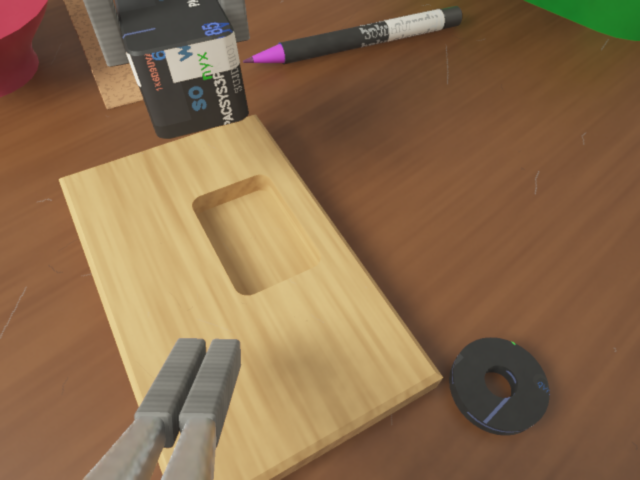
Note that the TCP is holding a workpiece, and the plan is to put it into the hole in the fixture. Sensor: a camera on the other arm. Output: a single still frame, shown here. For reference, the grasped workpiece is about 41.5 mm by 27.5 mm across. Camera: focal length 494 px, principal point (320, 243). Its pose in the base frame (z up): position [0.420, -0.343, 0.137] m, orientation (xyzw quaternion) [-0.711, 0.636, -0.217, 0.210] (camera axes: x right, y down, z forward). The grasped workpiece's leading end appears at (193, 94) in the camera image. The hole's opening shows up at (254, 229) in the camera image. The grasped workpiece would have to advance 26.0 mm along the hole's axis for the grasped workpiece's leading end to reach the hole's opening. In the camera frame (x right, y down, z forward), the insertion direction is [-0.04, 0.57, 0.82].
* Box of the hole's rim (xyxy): [187, 171, 326, 300]
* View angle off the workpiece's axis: 60°
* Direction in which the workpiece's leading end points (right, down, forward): [0.05, 0.66, 0.75]
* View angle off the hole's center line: 37°
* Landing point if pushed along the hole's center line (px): (205, 154)
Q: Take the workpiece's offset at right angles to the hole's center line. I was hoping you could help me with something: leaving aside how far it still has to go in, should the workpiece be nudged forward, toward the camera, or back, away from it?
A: forward
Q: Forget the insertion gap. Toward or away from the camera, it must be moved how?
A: Toward the camera
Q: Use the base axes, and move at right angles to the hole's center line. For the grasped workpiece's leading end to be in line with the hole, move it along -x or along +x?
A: -x
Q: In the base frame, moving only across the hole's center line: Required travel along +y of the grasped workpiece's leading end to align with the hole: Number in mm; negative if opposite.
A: -23.0
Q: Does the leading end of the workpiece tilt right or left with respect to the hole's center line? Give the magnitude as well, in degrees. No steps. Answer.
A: Right, 4°
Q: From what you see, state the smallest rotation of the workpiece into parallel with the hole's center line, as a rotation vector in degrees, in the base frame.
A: [6, -5, 0]
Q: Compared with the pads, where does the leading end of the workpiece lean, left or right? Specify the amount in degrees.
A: Right, 1°
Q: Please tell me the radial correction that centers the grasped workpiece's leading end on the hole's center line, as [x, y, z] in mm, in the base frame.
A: [-30.6, -23.0, 0.0]
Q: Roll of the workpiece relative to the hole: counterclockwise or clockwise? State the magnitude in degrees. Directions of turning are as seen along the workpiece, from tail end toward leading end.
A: Clockwise, 9°
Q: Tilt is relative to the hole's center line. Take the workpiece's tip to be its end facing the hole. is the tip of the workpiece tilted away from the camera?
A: no
